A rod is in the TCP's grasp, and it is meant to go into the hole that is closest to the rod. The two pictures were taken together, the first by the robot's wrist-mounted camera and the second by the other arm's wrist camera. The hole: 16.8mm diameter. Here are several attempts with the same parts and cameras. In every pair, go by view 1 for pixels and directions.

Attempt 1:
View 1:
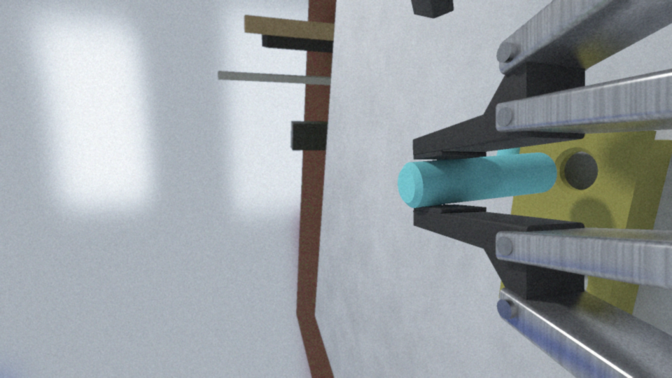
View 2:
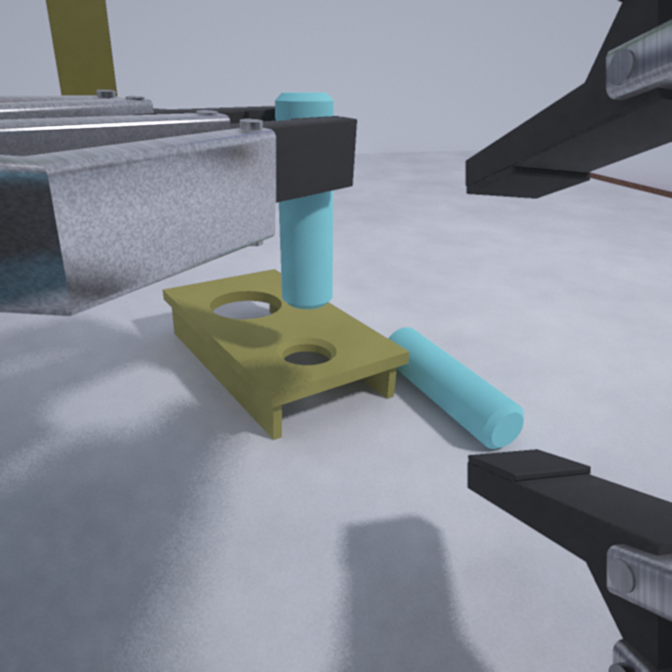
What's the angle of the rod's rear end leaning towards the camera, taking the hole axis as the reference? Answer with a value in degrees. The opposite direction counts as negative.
0
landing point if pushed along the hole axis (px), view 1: [574, 171]
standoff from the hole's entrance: 17.9 mm

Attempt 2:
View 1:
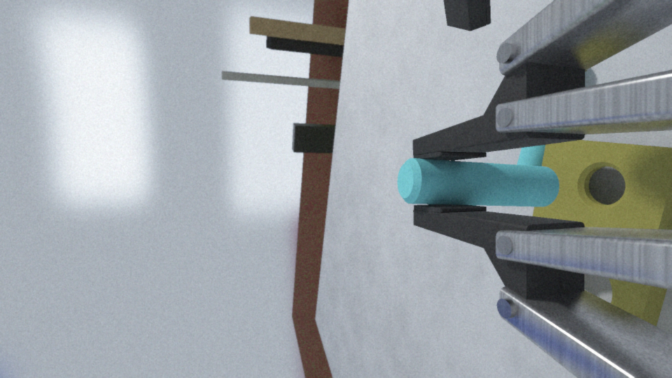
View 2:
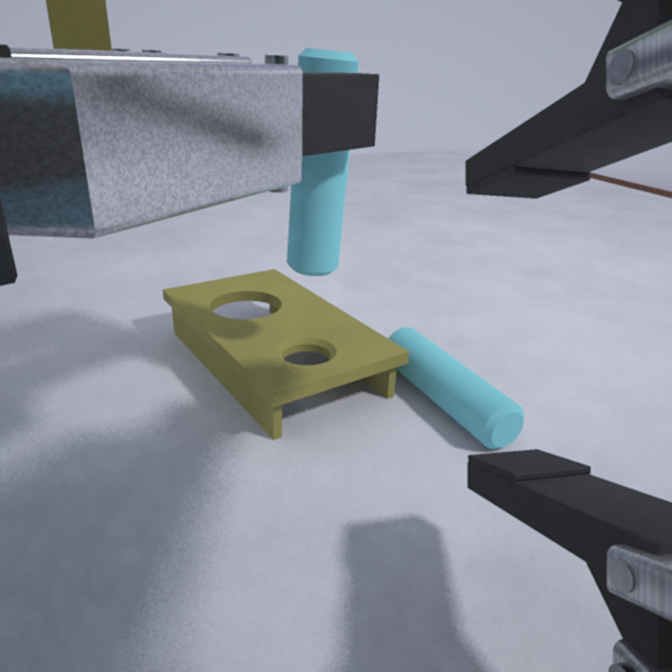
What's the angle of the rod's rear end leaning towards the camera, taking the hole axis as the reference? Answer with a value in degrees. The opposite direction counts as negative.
-2
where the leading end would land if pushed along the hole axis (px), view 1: [596, 186]
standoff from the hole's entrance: 28.8 mm

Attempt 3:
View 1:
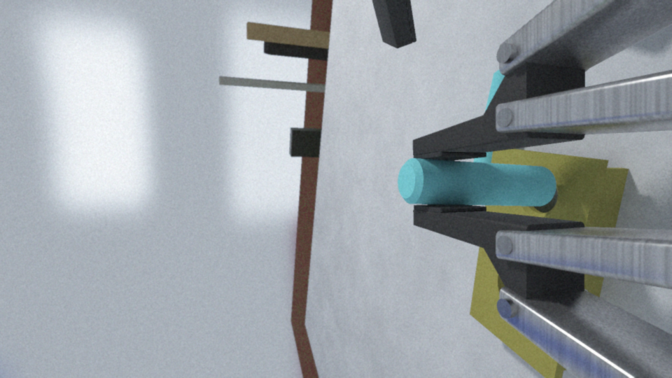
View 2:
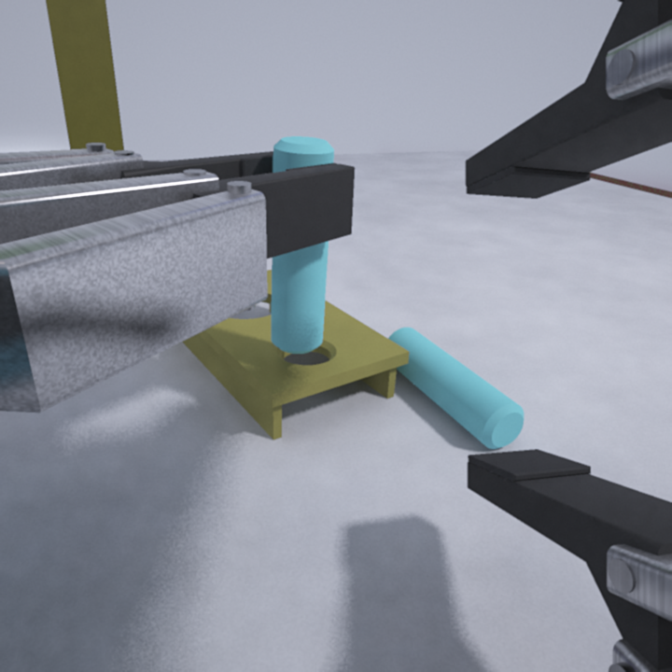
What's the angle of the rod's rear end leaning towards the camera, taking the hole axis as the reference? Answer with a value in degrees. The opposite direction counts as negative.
0
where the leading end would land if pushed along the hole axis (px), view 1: [553, 186]
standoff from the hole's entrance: 6.7 mm

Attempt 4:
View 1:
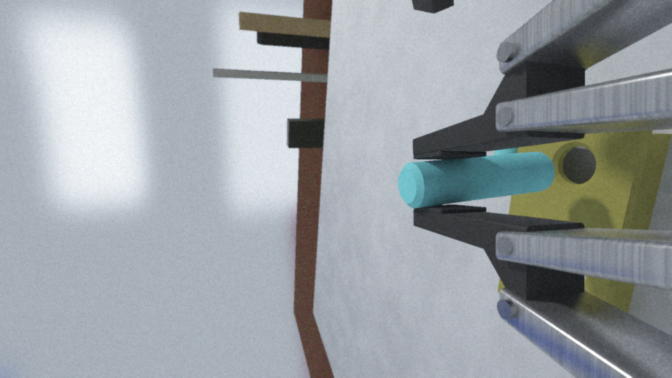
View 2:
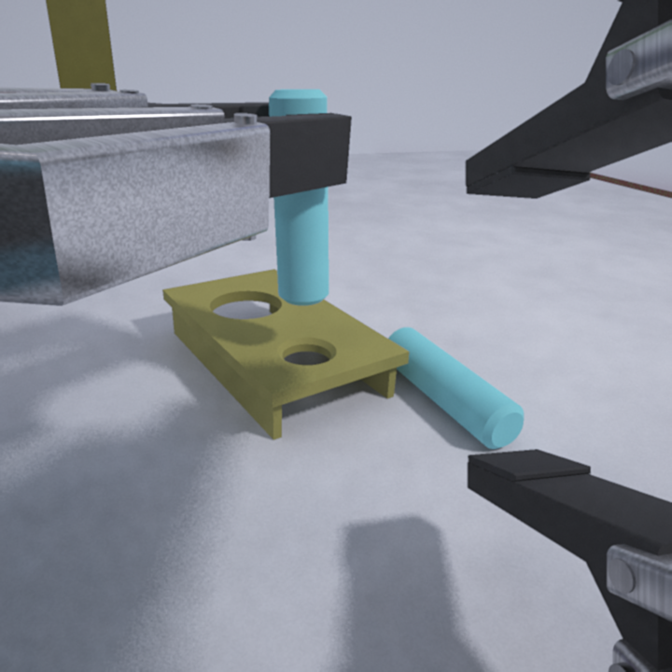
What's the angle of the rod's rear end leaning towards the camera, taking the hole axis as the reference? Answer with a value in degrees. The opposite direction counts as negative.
1
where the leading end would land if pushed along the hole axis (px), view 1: [572, 169]
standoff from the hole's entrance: 18.6 mm
